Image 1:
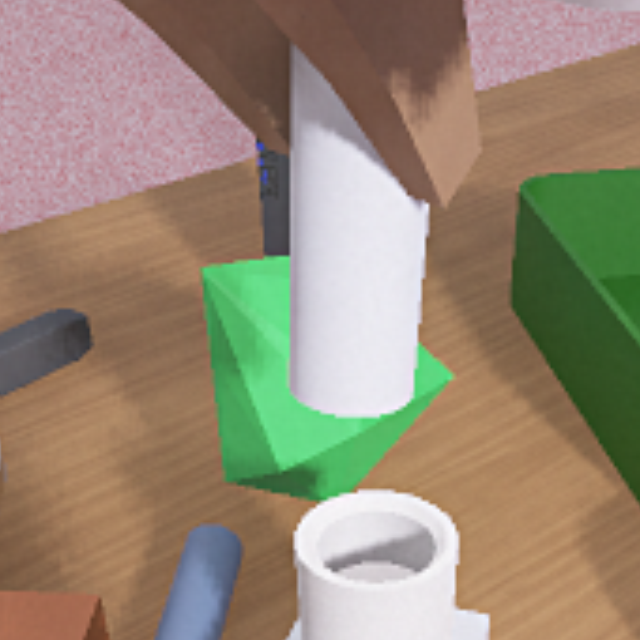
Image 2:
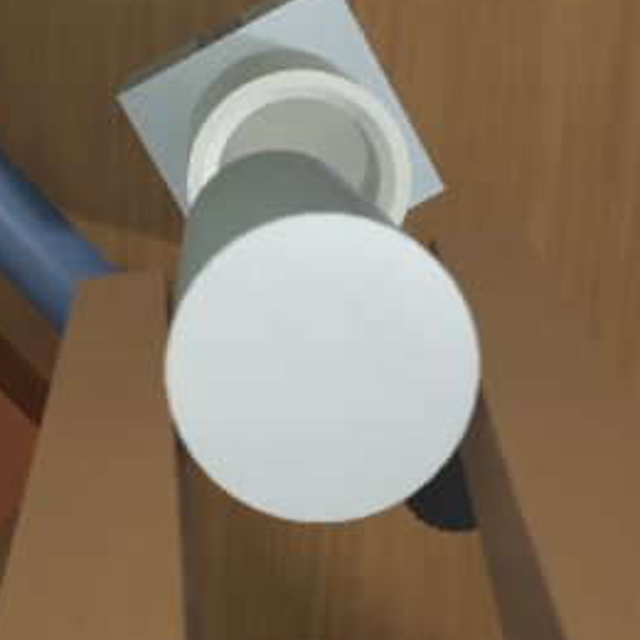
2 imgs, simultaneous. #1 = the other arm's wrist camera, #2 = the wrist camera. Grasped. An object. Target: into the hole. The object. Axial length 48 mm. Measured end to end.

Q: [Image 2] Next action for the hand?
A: Swing the object's back end 5° toward the bottom of the picture, pivoting on its leading end. Move the object 4.5 mm to the right and 0.9 mm toward the top of the picture. Then guide it straight in.
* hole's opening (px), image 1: x=376, y=538
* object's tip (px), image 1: x=351, y=387
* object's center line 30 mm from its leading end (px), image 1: x=360, y=181
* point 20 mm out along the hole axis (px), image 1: x=376, y=434
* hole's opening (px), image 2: x=299, y=181
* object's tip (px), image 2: x=277, y=244
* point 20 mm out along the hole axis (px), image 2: x=316, y=219
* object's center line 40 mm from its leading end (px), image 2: x=311, y=337
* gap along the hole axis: 26.5 mm
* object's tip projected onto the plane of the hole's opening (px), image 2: x=262, y=189
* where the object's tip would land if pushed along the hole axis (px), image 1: x=353, y=528
